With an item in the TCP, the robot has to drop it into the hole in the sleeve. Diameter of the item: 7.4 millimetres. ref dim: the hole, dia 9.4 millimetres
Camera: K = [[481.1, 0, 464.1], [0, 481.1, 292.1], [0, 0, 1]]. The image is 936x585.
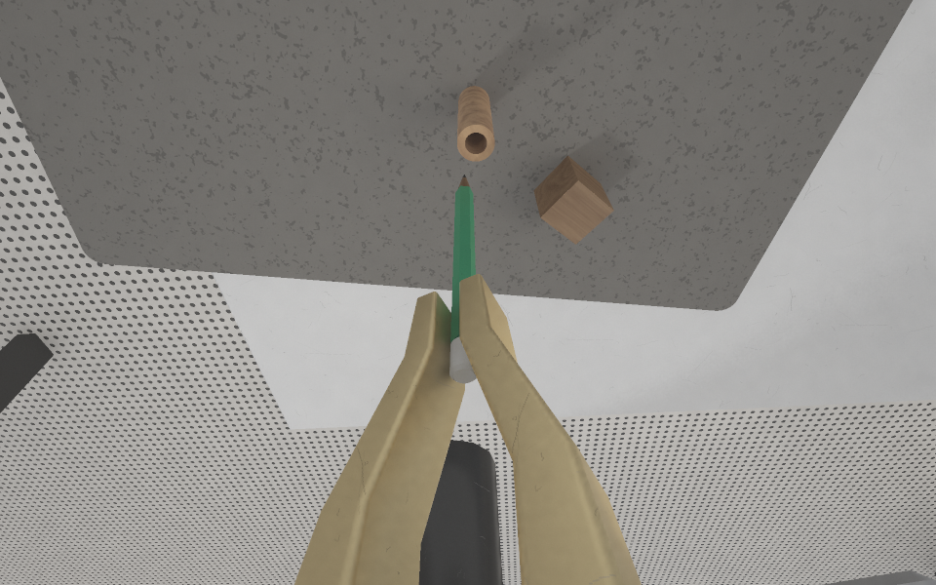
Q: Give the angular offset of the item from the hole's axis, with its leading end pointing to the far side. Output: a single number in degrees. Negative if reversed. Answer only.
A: 0

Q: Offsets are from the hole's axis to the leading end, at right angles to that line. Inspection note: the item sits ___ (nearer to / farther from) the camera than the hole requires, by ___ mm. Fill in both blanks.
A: Farther from, 14.1 mm

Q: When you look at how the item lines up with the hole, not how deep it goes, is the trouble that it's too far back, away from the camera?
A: Yes

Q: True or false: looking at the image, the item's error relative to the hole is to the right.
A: False

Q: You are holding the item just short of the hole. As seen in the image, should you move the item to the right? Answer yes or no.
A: Yes
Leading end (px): (464, 175)
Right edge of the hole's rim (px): (487, 143)
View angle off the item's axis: 25 degrees
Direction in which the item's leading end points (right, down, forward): [0.00, -0.62, 0.78]
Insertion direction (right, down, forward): [0.00, -0.62, 0.78]
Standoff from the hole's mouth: 0.1 mm
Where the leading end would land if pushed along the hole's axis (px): (464, 175)
